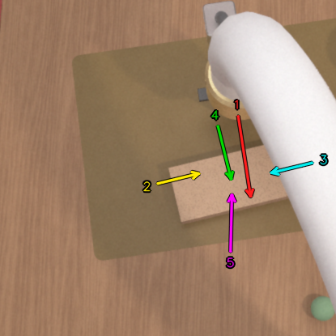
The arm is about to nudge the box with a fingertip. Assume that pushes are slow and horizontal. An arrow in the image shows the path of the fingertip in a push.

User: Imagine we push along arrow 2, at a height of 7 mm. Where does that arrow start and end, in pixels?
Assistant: From (157, 183) to (198, 173)

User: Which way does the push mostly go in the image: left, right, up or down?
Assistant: right

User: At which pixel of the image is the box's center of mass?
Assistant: (230, 183)

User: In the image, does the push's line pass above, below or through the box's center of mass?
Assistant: Above it

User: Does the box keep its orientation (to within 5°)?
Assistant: No.
